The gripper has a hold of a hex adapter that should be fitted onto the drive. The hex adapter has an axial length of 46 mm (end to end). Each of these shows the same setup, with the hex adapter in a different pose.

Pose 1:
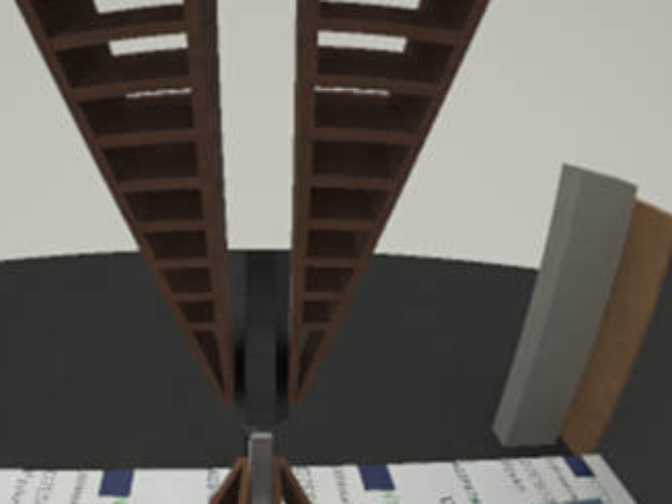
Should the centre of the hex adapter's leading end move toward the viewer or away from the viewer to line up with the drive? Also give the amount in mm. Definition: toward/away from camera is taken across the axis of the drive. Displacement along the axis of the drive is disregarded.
0.0 mm
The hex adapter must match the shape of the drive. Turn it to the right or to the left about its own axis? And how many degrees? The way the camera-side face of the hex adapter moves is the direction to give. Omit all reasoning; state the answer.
0 degrees
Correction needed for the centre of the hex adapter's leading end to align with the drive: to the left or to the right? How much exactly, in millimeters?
left, 0.1 mm
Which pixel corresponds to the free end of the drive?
(261, 435)

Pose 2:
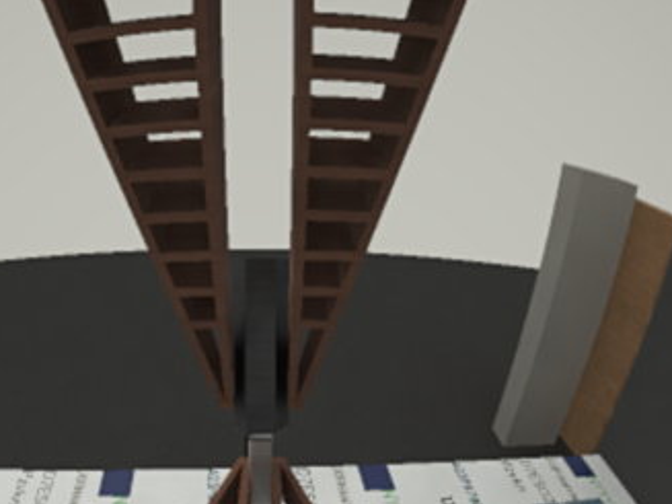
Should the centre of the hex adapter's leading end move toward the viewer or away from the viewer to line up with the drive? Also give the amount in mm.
0.0 mm
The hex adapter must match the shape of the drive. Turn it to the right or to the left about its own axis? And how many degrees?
0 degrees
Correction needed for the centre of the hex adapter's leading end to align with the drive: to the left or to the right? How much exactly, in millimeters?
0.0 mm
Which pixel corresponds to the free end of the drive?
(261, 435)

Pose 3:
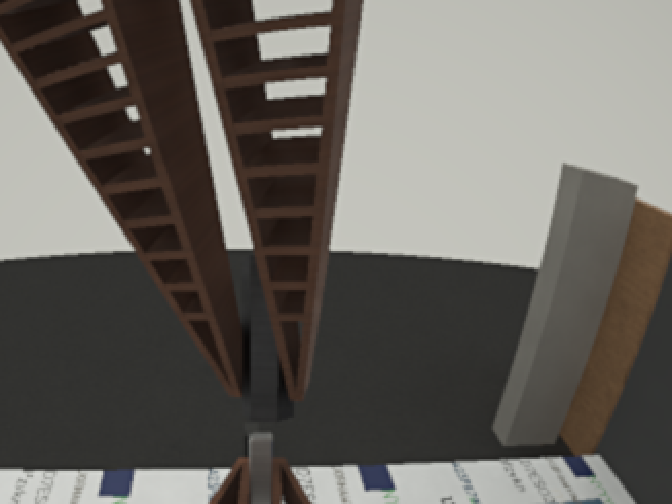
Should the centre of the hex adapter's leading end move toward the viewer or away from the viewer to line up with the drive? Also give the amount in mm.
toward, 7.6 mm
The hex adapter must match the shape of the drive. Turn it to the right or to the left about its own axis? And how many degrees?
right, 9 degrees
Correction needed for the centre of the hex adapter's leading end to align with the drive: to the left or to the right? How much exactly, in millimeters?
left, 2.0 mm
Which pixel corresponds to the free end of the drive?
(261, 435)

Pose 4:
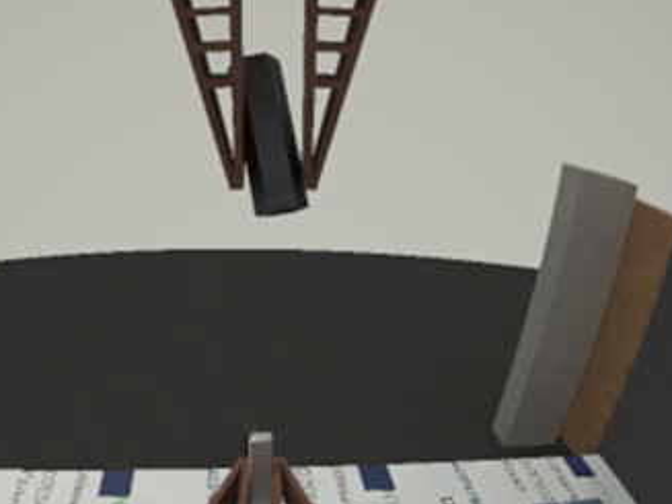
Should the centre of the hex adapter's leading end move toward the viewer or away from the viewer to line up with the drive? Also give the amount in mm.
toward, 4.9 mm
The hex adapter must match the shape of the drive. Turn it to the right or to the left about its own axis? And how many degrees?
0 degrees
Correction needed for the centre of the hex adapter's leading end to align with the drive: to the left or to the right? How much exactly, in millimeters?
left, 5.8 mm
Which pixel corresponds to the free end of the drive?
(261, 435)

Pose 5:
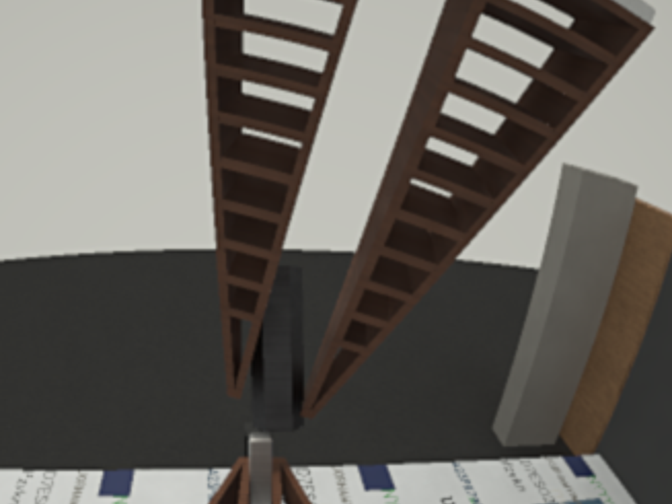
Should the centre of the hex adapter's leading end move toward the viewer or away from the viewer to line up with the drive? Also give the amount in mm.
toward, 7.1 mm
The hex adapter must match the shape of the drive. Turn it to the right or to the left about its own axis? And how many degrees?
0 degrees
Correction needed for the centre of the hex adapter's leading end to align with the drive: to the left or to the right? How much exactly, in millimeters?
left, 5.0 mm
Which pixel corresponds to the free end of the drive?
(261, 435)
